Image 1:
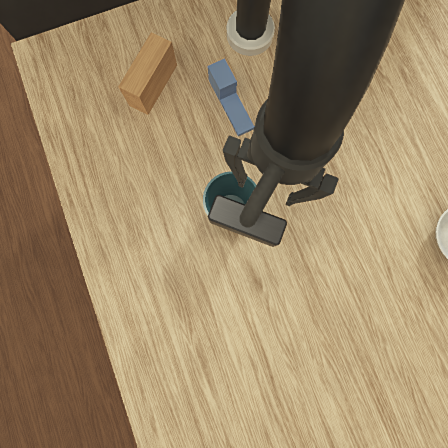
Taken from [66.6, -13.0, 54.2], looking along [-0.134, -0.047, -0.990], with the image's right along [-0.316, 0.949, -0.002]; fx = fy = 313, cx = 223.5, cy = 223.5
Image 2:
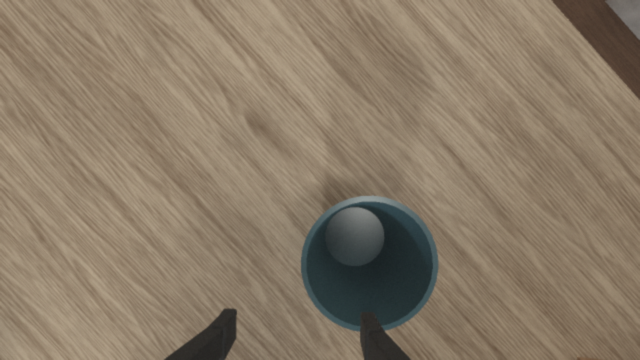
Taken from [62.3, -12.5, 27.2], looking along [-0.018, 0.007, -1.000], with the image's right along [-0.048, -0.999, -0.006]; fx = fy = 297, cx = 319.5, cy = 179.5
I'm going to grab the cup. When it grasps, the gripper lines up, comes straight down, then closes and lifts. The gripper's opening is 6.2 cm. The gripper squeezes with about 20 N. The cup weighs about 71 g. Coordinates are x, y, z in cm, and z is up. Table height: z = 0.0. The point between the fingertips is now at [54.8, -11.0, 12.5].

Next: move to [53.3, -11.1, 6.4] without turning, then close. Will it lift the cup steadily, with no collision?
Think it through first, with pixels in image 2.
Open fingertips: [264, 301] and [351, 303]
Their height above the table: 6.4 cm
Way in: a finger hits the cup at [356, 330].
Answer: No

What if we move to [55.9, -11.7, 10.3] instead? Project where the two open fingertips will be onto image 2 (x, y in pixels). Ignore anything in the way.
[259, 284] and [367, 287]

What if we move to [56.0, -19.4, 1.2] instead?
[368, 241] and [439, 243]

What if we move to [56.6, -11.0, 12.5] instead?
[234, 287] and [358, 290]

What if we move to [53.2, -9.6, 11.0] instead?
[220, 340] and [332, 343]
